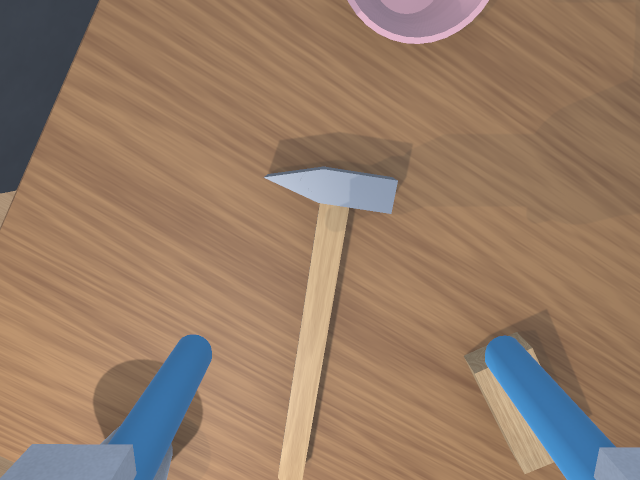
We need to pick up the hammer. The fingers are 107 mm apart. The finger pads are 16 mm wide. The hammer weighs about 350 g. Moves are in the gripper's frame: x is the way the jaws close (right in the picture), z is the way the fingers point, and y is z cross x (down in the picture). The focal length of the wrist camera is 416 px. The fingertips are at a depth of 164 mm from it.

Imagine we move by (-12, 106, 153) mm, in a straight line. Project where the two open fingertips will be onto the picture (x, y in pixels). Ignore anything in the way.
(254, 372) and (385, 373)

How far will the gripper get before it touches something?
All the way
